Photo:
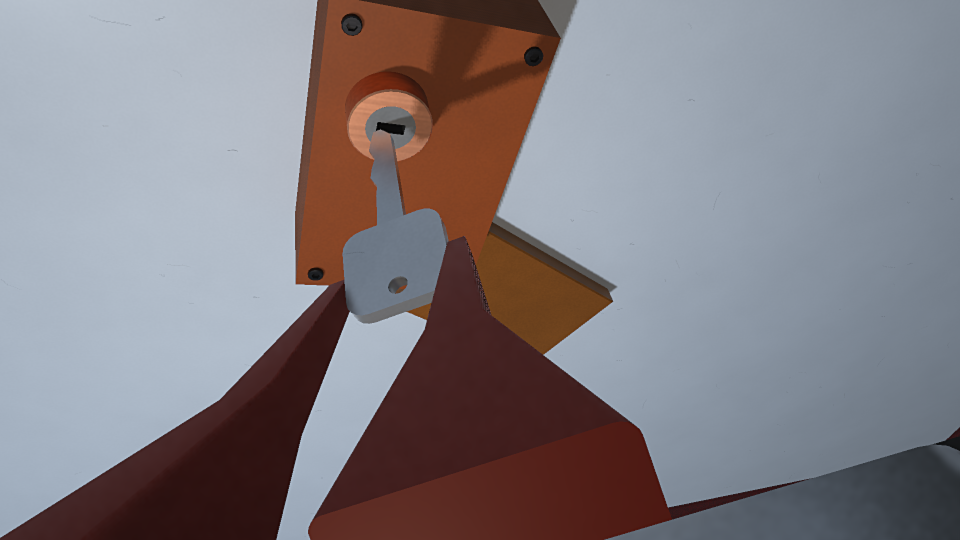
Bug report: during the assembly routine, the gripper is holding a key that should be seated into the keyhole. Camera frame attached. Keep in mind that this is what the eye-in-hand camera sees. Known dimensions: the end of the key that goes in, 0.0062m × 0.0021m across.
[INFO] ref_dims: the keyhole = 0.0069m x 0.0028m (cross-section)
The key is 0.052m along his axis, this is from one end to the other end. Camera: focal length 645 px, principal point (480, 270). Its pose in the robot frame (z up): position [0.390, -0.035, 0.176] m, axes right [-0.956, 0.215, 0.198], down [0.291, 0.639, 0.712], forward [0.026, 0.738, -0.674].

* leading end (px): (378, 134)
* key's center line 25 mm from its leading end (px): (389, 206)
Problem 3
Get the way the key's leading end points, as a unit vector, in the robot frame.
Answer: [-0.02, -0.06, -1.00]
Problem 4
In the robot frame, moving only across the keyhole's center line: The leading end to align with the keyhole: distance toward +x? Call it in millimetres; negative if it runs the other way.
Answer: -2.9
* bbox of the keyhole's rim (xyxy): [375, 121, 405, 135]
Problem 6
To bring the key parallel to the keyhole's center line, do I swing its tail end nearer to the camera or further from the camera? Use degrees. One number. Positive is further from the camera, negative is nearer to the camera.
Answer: -3.4
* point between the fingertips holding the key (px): (401, 268)
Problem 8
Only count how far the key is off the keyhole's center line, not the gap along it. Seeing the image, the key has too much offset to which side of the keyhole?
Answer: The left
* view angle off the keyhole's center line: 33.9 degrees
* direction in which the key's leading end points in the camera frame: [-0.19, -0.75, 0.63]
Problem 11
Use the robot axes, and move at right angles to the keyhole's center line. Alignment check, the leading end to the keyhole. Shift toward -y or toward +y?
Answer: +y
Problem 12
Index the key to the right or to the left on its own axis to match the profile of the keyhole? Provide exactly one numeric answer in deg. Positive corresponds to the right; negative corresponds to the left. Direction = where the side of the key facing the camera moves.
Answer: +34.4
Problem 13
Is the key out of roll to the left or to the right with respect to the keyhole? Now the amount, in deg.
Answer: 34.4 degrees left
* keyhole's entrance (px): (390, 128)
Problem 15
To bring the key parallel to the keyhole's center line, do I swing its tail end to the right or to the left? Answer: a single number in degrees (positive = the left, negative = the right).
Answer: -0.7
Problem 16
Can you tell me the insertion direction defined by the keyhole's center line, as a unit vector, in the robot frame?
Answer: [0.00, 0.00, -1.00]
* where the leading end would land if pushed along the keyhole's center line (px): (378, 129)
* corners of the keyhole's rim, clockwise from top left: (377, 121), (405, 125), (403, 135), (375, 131)
